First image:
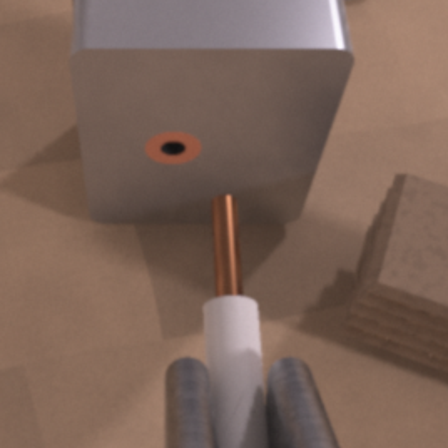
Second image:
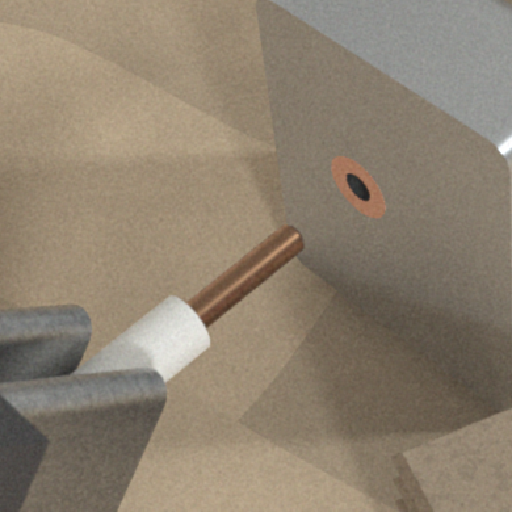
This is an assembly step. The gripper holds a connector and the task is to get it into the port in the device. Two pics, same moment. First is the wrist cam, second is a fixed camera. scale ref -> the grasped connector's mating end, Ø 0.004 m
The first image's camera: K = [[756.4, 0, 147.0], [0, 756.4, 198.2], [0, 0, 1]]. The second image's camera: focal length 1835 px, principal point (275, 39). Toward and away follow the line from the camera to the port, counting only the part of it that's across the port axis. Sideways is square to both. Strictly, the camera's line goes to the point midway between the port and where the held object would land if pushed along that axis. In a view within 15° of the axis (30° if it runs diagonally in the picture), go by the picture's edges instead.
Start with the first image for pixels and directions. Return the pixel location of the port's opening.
(173, 148)
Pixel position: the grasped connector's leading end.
(223, 198)
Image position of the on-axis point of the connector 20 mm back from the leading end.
(231, 319)
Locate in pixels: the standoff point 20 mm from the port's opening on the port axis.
(175, 247)
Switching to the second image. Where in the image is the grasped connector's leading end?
(296, 234)
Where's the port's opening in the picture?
(358, 187)
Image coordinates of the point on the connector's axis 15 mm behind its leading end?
(206, 306)
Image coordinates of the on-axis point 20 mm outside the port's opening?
(250, 274)
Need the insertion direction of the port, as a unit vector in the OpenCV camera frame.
[0.72, -0.53, 0.45]
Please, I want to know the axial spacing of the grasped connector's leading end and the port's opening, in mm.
17
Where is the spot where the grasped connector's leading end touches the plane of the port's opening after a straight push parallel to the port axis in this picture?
(392, 156)
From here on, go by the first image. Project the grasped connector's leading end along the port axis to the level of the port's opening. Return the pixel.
(218, 109)
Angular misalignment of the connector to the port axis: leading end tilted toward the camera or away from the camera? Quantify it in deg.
0.0 degrees
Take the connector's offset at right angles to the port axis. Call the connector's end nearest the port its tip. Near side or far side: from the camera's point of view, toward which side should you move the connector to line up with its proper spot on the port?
Far side
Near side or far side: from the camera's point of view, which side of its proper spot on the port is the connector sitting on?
Near side
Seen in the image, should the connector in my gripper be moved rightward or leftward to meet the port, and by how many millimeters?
Leftward, 8 mm
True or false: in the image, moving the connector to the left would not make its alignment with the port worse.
True
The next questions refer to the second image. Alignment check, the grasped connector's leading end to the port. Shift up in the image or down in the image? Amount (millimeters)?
0 mm
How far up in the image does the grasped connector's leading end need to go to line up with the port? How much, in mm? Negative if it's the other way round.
0
